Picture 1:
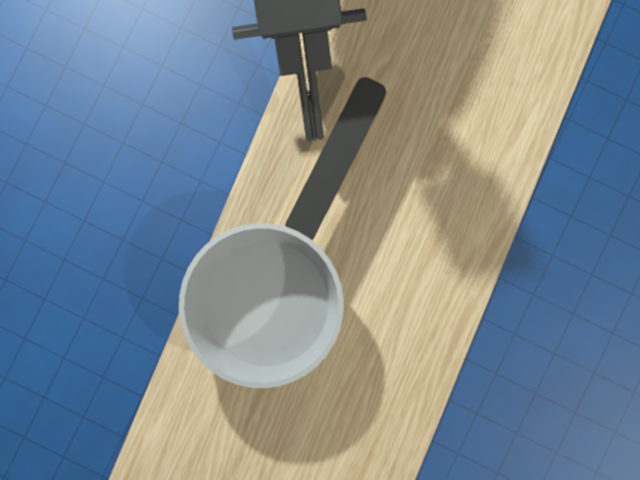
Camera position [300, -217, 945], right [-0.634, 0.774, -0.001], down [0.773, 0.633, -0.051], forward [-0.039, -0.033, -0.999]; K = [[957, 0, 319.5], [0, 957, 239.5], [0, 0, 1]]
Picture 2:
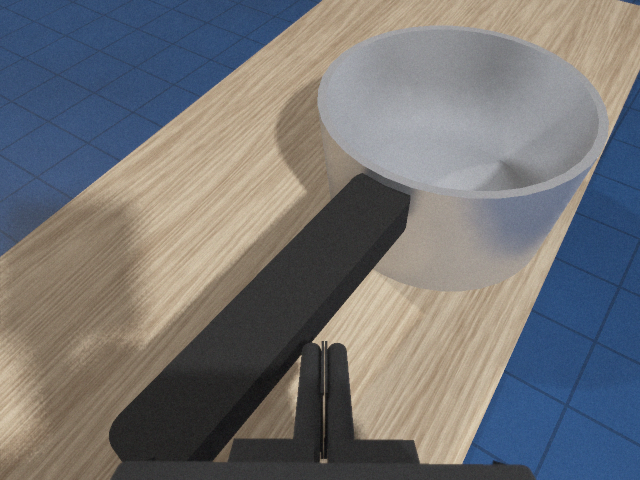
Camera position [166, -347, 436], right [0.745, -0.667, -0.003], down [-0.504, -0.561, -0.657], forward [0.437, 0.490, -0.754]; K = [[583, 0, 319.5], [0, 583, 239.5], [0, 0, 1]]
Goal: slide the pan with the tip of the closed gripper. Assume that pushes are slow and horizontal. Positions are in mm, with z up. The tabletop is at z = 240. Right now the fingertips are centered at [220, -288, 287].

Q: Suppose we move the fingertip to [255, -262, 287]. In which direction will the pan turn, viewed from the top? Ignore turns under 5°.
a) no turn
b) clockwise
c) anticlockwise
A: b

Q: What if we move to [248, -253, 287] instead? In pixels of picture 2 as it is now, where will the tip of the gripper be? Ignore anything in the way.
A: [314, 249]

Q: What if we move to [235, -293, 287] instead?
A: [374, 352]

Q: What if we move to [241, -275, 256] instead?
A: [341, 352]
